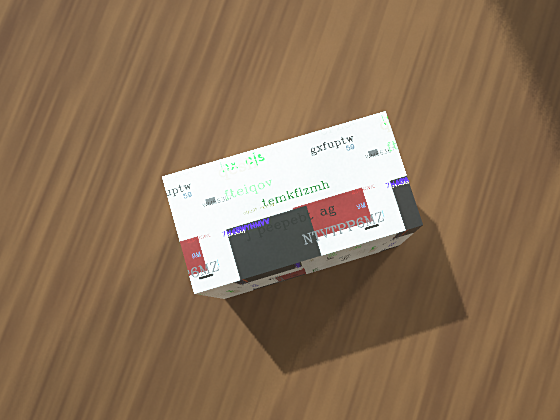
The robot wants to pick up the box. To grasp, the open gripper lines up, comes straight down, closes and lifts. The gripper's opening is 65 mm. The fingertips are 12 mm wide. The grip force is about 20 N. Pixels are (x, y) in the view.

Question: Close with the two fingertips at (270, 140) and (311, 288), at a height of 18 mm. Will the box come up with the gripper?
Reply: Yes
